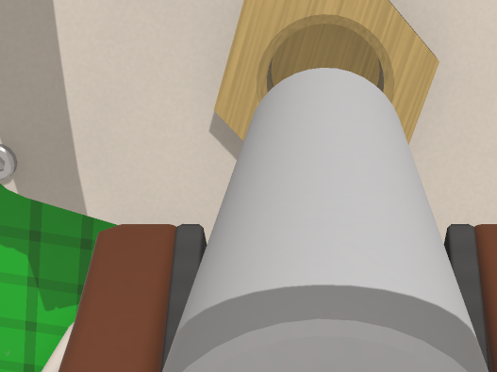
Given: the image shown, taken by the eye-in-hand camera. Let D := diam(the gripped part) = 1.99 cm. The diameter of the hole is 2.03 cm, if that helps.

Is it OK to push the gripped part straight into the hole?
Yes. It's lined up and straight, so slide it straight in.
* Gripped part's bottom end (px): (325, 147)
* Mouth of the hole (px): (325, 86)
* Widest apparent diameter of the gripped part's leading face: 156 px
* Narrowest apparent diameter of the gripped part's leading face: 152 px
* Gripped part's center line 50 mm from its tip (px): (325, 314)
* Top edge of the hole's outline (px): (325, 24)
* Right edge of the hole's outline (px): (384, 86)
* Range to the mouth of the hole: 15.4 cm
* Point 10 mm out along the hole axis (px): (325, 97)
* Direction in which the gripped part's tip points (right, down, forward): [0.00, -0.40, 0.92]
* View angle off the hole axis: 10°

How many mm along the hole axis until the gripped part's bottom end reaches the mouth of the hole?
Can't tell exactly when looking along the axis: probably 39 to 55 mm. A side view would settle it.
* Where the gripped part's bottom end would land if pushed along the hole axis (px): (325, 85)
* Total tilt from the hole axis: 0°
